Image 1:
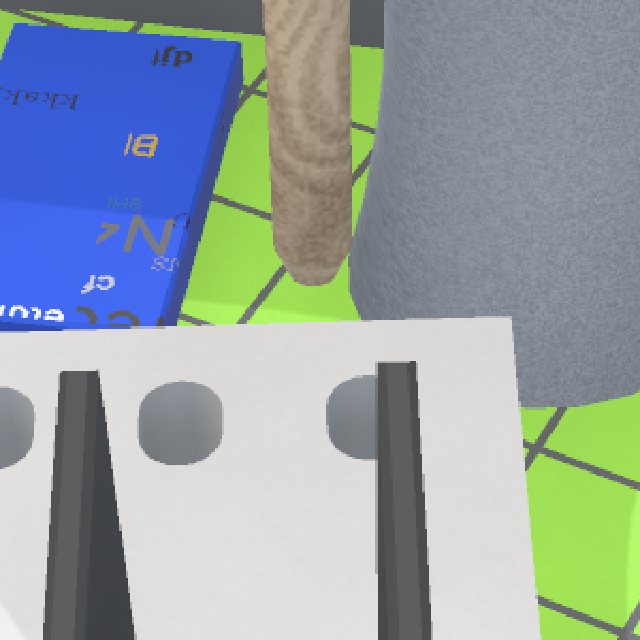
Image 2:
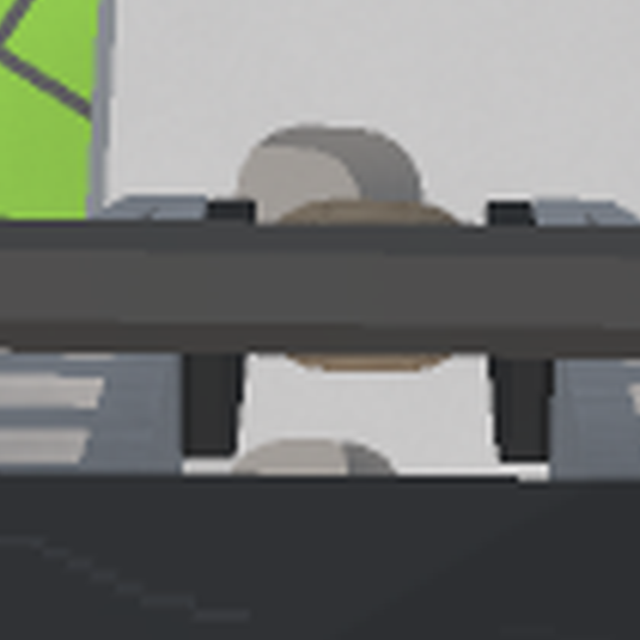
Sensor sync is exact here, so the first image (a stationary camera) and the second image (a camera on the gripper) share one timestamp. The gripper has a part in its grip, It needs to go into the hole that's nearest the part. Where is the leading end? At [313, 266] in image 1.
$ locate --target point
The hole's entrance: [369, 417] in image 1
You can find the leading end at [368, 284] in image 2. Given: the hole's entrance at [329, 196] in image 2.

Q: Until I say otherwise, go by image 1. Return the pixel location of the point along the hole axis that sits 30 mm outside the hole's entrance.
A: [368, 198]
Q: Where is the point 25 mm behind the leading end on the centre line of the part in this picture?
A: [306, 37]
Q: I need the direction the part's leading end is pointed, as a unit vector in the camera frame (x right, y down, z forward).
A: [0.03, 0.67, 0.74]
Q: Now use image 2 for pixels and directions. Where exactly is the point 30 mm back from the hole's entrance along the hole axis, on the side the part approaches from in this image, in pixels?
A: [388, 185]
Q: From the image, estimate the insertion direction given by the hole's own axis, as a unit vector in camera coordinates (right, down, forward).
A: [-0.14, 0.10, 0.99]
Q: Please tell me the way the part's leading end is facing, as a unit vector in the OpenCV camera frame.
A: [-0.02, 0.11, 0.99]
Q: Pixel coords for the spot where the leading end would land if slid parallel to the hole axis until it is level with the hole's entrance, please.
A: [328, 281]
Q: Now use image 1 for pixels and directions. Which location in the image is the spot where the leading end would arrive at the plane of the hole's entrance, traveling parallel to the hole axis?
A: [317, 419]
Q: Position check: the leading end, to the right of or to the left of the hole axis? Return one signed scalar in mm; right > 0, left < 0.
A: -5
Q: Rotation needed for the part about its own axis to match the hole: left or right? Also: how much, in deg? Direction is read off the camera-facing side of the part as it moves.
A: left, 2°
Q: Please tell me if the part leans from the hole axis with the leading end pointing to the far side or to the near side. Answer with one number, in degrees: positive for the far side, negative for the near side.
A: -7
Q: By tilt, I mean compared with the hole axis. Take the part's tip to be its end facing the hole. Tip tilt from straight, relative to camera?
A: 7° toward the camera.
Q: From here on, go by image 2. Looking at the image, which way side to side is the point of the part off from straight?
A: Right
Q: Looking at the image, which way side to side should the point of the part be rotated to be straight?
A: Left
